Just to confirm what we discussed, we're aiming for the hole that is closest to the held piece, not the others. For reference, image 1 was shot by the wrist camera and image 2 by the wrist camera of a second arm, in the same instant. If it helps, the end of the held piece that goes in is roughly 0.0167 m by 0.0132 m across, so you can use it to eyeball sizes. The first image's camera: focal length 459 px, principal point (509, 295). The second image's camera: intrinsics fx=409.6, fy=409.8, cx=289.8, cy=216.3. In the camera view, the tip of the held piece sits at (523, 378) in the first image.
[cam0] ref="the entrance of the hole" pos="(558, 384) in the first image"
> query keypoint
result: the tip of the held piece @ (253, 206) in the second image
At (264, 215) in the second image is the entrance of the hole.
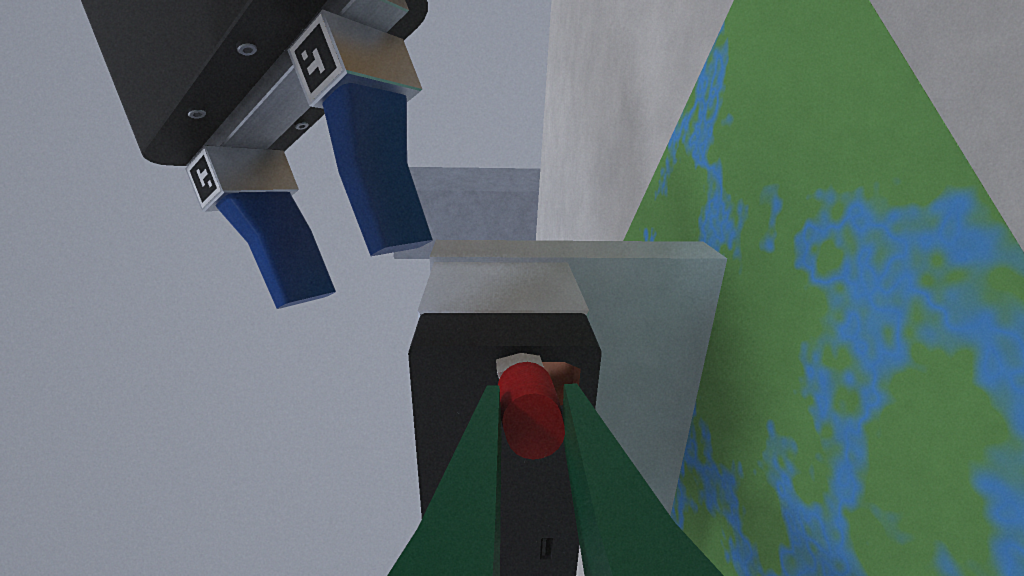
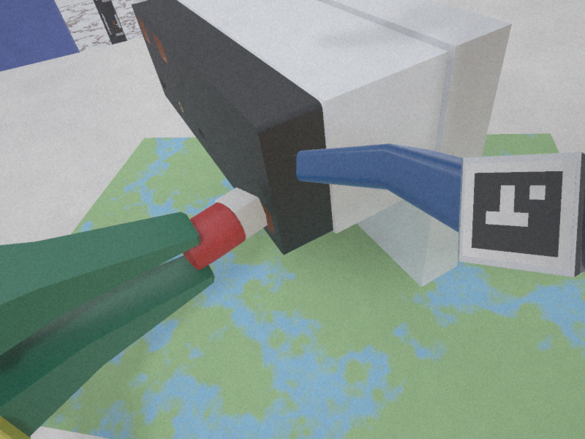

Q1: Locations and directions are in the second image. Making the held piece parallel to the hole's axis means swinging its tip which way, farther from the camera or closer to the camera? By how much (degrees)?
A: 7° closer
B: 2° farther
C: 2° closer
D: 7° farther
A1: A

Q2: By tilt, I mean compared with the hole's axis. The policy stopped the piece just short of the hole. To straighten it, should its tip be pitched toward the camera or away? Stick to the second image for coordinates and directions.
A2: Its tip should be pitched toward the camera.

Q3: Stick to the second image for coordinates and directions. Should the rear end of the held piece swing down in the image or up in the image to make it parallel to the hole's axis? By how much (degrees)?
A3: 8° up

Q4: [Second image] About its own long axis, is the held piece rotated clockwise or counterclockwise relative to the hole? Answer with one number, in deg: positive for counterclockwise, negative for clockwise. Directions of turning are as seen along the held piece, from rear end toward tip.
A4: 15

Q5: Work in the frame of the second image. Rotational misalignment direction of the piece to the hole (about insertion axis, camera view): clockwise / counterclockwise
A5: counterclockwise

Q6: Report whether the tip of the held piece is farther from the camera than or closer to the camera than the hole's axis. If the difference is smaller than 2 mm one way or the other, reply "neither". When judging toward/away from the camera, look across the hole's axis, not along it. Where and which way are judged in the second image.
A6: closer

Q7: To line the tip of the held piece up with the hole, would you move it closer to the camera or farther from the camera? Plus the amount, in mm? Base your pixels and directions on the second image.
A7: 12 mm farther

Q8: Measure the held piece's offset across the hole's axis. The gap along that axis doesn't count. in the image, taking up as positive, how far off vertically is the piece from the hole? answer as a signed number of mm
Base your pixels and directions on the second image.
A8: +5 mm

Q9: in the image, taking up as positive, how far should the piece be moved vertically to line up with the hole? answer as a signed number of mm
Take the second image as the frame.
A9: -5 mm
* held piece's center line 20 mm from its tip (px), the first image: (529, 407)
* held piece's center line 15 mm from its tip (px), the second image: (220, 227)
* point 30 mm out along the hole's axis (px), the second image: (196, 246)
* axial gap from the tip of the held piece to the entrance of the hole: 5 mm
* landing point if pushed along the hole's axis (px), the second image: (265, 201)
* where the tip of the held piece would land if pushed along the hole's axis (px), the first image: (522, 369)

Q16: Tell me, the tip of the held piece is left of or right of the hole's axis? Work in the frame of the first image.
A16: left

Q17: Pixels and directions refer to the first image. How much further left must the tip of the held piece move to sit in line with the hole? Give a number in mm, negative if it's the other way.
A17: -11
